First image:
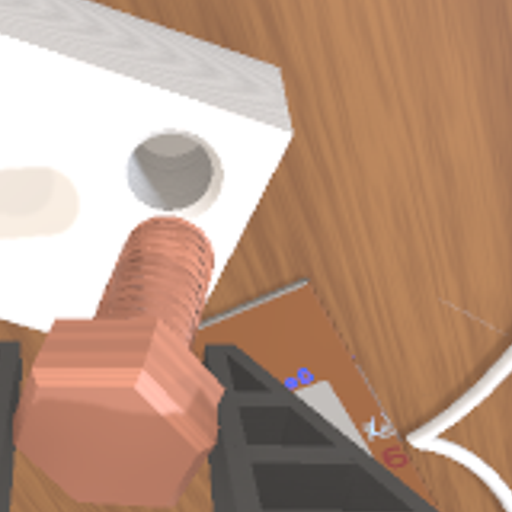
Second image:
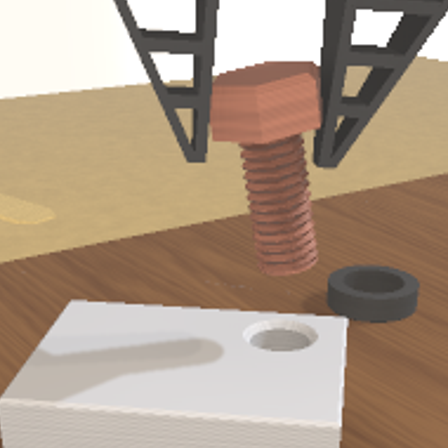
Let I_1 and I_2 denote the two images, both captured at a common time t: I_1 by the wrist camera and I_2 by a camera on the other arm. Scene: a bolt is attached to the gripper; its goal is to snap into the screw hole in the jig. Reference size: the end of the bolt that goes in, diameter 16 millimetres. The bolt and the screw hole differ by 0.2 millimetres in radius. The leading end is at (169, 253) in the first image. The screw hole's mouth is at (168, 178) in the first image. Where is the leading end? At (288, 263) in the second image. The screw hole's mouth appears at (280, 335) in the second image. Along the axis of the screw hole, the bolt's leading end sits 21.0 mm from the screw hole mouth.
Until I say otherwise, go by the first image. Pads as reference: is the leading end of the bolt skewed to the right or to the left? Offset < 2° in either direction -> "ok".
right
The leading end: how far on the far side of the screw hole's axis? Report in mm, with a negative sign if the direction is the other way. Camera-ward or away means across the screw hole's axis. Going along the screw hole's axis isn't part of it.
+2.5
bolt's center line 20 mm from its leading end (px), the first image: (145, 325)
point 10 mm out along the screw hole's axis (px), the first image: (167, 206)
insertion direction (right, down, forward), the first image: [0.08, -0.66, 0.75]
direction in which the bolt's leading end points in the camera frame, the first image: [0.25, -0.64, 0.73]
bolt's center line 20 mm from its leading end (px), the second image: (277, 186)
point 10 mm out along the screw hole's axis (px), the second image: (281, 300)
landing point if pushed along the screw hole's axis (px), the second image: (284, 338)
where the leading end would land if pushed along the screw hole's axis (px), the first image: (171, 190)
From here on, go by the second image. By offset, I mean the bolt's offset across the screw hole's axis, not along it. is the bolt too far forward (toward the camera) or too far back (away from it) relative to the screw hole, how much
too far forward, 2.3 mm
